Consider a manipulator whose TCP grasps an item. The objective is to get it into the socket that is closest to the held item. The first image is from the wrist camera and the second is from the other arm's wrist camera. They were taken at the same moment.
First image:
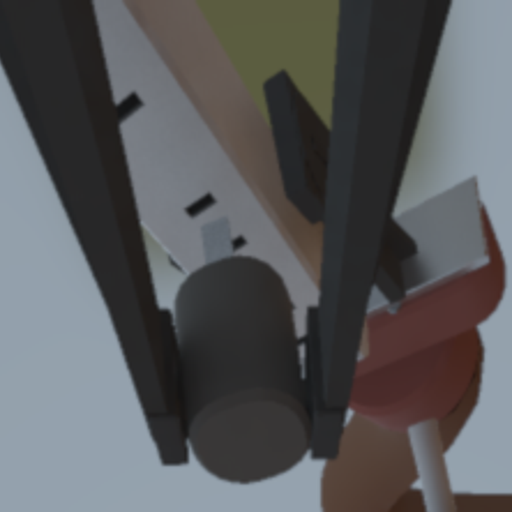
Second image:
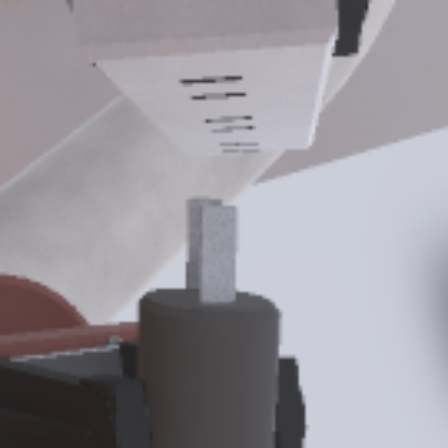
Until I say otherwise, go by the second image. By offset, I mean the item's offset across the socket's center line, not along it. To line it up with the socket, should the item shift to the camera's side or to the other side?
the camera's side
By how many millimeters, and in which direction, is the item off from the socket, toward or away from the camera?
4.6 mm away from the camera
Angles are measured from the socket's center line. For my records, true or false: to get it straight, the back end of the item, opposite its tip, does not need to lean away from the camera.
True
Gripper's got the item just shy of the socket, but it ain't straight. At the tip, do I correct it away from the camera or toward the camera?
Away
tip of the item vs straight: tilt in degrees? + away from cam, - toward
-8°
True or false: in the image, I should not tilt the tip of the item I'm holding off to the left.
False
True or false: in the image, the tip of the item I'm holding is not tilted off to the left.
True
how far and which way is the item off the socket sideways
4.5 mm left
